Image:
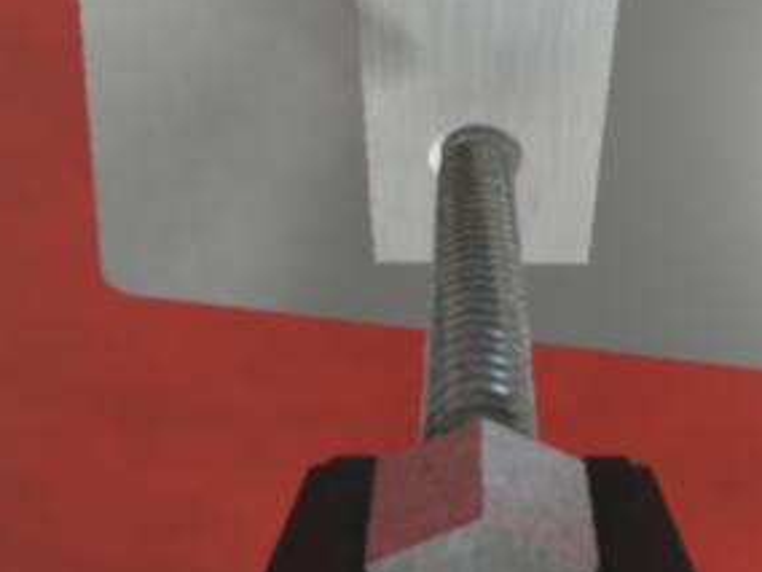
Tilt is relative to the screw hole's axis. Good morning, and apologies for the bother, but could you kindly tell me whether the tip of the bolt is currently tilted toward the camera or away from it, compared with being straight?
Away
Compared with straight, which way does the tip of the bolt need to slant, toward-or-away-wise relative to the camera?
Toward the camera
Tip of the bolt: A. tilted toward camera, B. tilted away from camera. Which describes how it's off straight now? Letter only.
B
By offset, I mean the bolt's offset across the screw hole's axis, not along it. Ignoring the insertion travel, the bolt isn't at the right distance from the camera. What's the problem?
It's too close to the camera.
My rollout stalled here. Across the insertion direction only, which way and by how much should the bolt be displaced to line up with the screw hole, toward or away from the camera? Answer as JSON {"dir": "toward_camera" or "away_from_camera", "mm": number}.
{"dir": "away_from_camera", "mm": 8.6}
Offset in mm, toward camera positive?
8.6 mm
